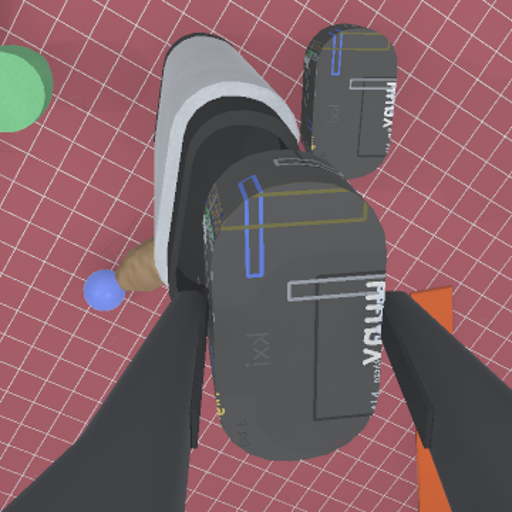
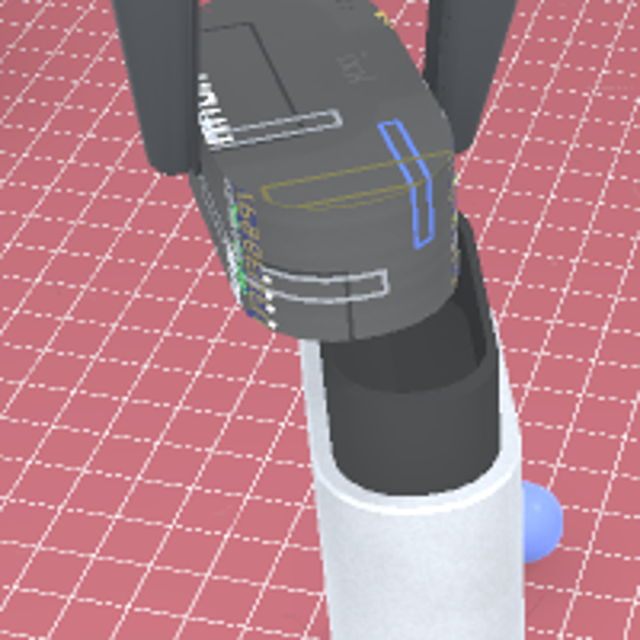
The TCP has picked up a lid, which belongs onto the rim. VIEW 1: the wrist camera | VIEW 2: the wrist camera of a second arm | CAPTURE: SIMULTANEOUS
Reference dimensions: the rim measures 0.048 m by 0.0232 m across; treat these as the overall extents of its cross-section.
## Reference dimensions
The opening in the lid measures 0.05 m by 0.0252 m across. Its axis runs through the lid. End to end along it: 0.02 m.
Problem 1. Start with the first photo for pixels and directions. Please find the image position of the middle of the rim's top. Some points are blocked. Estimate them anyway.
(233, 225)
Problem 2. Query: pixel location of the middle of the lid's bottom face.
(279, 280)
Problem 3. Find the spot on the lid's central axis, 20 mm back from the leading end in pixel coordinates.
(299, 332)
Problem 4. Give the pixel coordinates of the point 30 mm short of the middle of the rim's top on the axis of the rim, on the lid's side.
(253, 293)
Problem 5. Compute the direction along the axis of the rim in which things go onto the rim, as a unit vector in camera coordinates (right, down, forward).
[-0.12, -0.33, 0.94]
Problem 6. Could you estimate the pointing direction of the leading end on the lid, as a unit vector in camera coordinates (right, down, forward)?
[-0.12, -0.33, 0.94]
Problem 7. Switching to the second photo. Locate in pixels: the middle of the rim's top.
(400, 294)
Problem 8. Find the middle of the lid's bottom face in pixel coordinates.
(319, 221)
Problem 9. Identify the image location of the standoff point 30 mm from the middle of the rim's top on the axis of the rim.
(387, 97)
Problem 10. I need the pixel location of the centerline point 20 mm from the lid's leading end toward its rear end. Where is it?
(306, 88)
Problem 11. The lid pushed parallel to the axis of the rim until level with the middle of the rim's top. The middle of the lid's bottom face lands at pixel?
(324, 267)
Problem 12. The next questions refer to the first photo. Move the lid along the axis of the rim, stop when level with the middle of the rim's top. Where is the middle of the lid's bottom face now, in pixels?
(272, 264)
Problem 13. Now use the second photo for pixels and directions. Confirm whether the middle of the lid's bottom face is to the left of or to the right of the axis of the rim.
left
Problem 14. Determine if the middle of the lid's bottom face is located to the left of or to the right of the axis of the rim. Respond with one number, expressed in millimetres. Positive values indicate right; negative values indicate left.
-10
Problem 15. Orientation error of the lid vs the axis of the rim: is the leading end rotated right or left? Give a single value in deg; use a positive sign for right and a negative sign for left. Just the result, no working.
0
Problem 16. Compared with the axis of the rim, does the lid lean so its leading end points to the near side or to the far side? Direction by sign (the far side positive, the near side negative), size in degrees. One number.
0
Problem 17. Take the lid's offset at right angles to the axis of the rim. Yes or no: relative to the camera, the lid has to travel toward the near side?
Yes
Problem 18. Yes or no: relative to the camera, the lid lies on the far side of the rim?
Yes
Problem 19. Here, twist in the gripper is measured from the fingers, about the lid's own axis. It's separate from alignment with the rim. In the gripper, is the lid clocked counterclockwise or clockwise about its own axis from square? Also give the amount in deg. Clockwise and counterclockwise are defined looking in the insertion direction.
counterclockwise, 1°
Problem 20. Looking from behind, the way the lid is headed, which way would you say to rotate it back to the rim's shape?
Clockwise.
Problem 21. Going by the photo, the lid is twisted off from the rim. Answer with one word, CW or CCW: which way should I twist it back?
CW
